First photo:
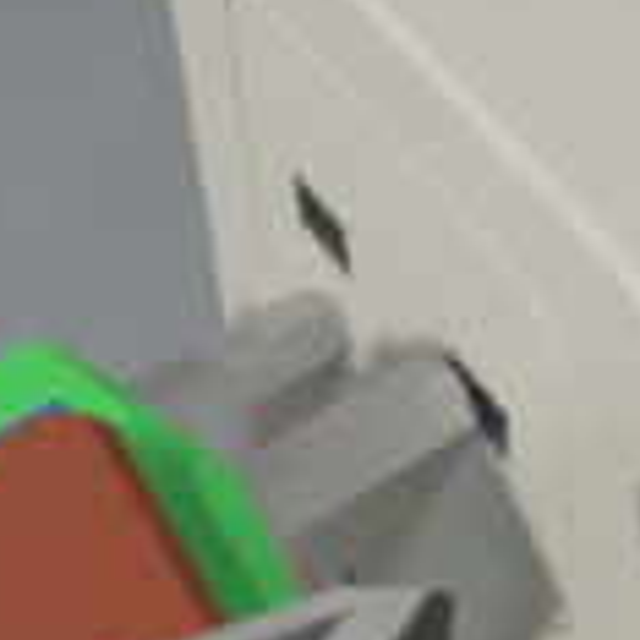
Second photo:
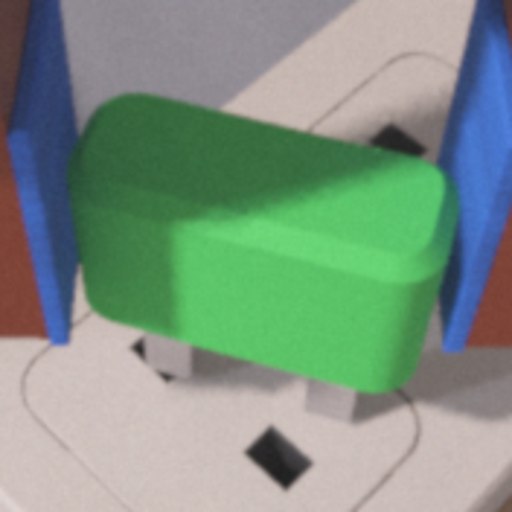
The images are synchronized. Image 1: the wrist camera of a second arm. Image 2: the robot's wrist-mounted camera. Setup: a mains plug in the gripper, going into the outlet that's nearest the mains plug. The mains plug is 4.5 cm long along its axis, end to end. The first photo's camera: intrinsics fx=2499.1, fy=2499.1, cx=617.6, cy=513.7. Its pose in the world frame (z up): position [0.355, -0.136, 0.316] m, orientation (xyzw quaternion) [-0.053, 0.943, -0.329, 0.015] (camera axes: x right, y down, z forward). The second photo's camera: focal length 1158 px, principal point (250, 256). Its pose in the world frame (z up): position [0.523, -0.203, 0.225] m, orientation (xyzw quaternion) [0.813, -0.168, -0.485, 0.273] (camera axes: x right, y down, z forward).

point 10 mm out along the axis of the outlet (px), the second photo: (217, 370)

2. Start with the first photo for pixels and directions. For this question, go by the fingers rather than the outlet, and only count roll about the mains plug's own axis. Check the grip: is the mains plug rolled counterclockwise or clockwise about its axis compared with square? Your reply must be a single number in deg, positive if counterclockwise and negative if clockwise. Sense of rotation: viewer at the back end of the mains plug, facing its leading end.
-17
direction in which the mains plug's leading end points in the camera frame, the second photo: [-0.03, 0.59, 0.81]
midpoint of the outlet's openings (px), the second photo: (219, 403)
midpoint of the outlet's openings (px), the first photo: (398, 312)
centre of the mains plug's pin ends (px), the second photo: (250, 384)

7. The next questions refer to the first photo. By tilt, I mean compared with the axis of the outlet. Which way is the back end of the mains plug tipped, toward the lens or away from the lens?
Away from the lens

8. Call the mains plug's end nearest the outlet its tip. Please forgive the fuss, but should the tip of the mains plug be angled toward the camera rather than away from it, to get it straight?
No
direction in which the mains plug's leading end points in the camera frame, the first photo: [0.80, -0.51, 0.32]

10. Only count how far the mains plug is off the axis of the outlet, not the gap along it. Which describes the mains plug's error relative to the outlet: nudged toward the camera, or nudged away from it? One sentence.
It's nudged away from the camera.
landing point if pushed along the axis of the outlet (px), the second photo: (250, 386)
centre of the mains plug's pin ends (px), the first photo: (386, 348)

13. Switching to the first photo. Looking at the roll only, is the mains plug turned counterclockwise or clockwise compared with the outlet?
counterclockwise

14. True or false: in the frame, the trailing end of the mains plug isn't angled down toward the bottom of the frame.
False

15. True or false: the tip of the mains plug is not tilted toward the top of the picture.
False
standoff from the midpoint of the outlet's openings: 0.6 mm
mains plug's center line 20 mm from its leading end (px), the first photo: (159, 482)
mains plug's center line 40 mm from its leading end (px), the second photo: (261, 197)
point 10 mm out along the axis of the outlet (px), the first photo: (280, 369)
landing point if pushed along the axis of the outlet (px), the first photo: (393, 345)
